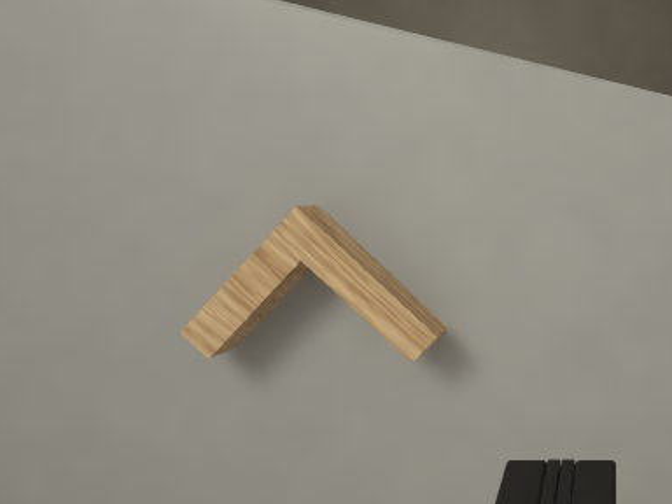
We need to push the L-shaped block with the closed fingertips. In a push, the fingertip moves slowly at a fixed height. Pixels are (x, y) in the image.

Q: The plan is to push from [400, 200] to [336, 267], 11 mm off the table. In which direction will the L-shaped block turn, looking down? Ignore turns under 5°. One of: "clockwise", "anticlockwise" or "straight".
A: straight
